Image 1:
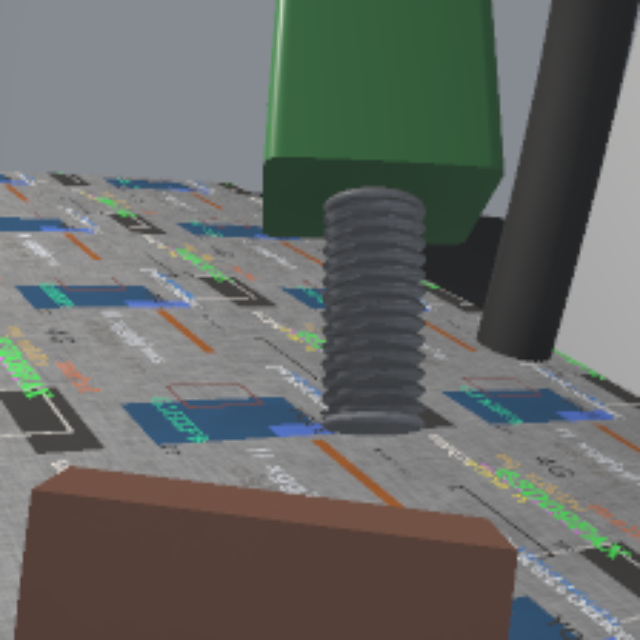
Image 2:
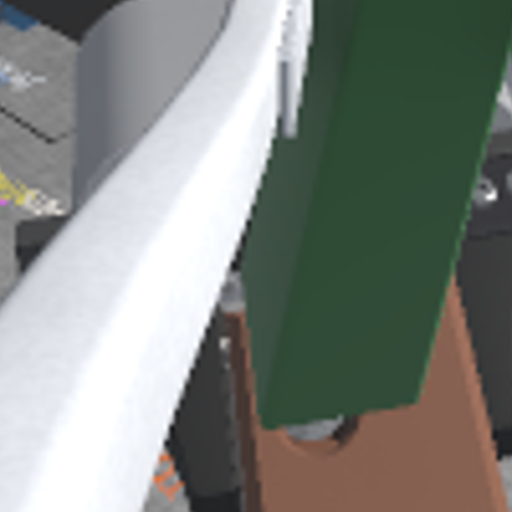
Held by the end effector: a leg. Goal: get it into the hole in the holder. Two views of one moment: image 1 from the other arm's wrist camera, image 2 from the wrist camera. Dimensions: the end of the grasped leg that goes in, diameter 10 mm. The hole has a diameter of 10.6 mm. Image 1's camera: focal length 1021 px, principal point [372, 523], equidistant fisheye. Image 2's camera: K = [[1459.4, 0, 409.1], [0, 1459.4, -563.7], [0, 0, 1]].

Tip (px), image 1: [372, 428]
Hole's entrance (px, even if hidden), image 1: [348, 511]
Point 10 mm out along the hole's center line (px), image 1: [362, 401]
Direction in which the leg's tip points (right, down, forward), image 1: [-0.01, 1.00, -0.06]
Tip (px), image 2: [310, 404]
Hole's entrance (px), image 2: [317, 408]
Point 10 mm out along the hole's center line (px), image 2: [317, 376]
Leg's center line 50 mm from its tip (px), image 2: [355, 219]
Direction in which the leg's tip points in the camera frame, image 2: [-0.15, 0.82, 0.55]
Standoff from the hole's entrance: 8.0 mm
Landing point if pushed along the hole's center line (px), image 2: [310, 429]
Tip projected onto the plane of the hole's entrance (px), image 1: [362, 514]
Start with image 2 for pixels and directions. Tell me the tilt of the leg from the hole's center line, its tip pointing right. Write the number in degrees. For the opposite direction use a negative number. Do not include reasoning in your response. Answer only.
-7
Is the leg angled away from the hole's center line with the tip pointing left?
Yes
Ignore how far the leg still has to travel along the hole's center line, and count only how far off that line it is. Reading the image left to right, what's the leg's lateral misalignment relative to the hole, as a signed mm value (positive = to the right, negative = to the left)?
-1.1 mm
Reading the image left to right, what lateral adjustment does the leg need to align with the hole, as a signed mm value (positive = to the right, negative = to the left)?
+1.1 mm
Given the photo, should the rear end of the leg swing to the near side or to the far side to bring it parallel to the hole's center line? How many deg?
0°
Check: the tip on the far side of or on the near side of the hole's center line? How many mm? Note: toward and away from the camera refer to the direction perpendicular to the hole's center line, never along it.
Near side, 2.7 mm
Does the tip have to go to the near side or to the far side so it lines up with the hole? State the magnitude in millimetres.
Far side, 2.7 mm
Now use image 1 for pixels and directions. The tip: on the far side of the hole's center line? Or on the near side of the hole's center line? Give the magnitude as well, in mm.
Far side, 2.6 mm
